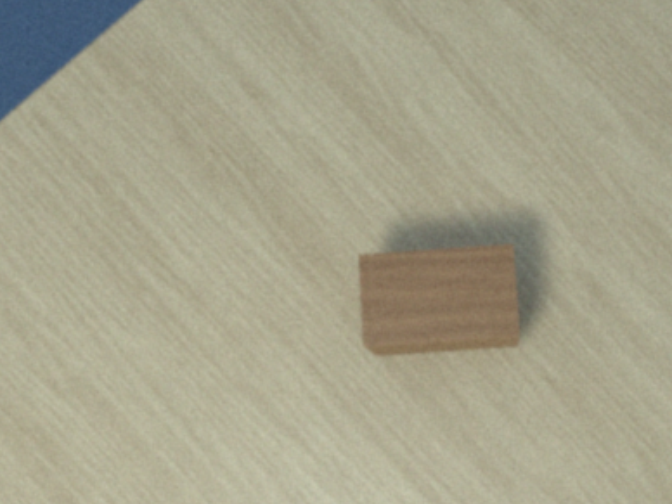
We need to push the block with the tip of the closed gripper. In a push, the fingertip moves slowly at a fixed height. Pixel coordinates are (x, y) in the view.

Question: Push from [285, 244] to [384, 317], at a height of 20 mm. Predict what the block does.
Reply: It slides, and turns counterclockwise by about 15° (seen from above).
